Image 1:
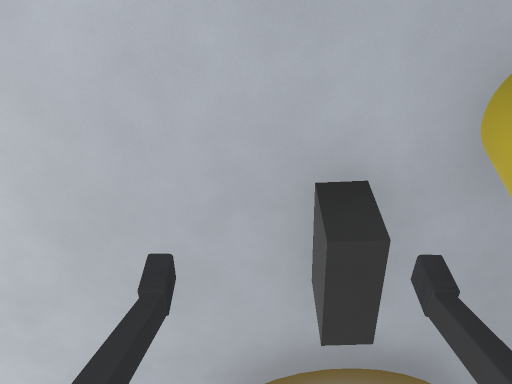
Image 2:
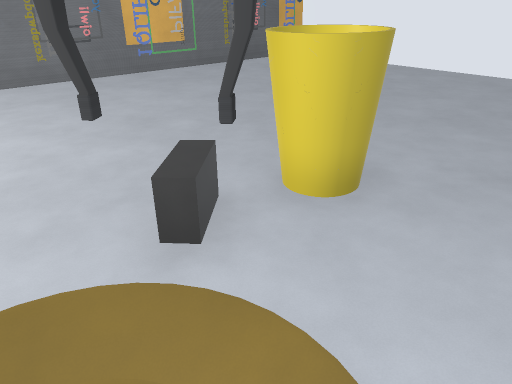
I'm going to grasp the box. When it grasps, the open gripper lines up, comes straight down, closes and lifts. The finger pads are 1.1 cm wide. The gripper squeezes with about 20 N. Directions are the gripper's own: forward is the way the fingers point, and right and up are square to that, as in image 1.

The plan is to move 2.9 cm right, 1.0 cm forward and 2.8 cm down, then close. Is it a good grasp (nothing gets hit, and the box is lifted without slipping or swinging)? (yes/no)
no

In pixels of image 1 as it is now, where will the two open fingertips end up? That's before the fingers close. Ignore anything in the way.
(251, 297) and (459, 298)
